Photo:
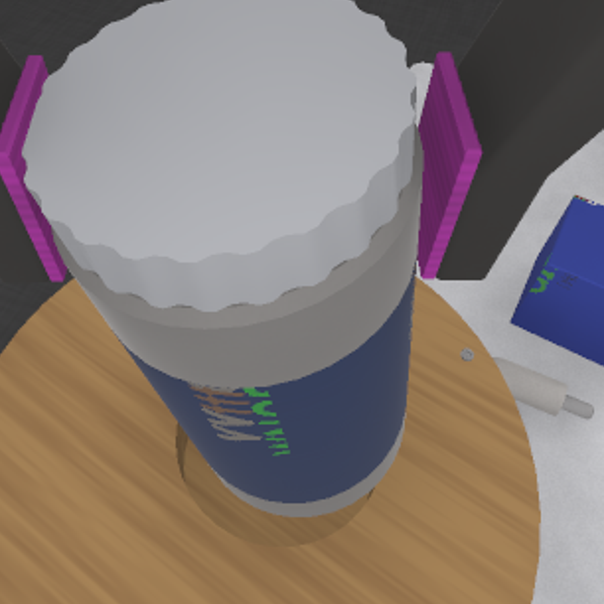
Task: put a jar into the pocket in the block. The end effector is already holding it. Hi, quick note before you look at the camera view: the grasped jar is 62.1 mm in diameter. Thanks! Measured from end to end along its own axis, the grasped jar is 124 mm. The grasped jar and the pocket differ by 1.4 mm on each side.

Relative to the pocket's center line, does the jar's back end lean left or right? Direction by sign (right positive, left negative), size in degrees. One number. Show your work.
Bottom at (299, 409)
50 mm back along its center line: (278, 331)
If it were straight, that would be at (309, 329)
The difference has a component of 31.3 px left
At about 4.17 px/mm, that's 31.3 / 4.17 = 7.5 mm
Its back end leans asin(7.5 / 50) = 9° that way, so its bottom points right
Answer: -9

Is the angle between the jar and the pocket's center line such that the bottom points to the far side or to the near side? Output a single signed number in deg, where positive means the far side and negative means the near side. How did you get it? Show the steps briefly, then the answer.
Bottom at (299, 409)
50 mm back along its center line: (278, 331)
If it were straight, that would be at (309, 329)
The difference has a component of 4.1 px to the near side
At about 3.7 px/mm, that's 4.1 / 3.7 = 1.1 mm
Its back end leans asin(1.1 / 50) = 1° that way, so its bottom points to the far side
Answer: 1

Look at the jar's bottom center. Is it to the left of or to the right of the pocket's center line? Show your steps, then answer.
Bottom at (299, 409), pocket at (279, 433)
Gap along the axis ≈ 10.7 mm
Pushed straight in, it lands at (298, 422)
Its miss has a component of 17.6 px right
Scale that way ≈ 3.19 px/mm
Offset = 17.6 / 3.19 = 5.5 mm
Answer: right

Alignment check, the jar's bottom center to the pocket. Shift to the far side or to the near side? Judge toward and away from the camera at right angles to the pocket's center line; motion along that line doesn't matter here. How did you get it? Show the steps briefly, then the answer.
Bottom at (299, 409), pocket at (279, 433)
Gap along the axis ≈ 10.7 mm
Pushed straight in, it lands at (298, 422)
Its miss has a component of 13.6 px to the far side
Scale that way ≈ 3.12 px/mm
Offset = 13.6 / 3.12 = 4.4 mm
Answer: near side

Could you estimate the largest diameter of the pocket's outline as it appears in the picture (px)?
209 px

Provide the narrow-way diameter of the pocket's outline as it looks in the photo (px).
204 px

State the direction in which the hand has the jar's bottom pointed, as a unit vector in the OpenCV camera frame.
[0.16, 0.59, 0.79]

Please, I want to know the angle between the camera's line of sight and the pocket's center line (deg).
20 degrees

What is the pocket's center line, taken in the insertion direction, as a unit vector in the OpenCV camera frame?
[0.00, 0.61, 0.80]

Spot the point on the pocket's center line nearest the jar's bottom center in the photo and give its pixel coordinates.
(280, 421)
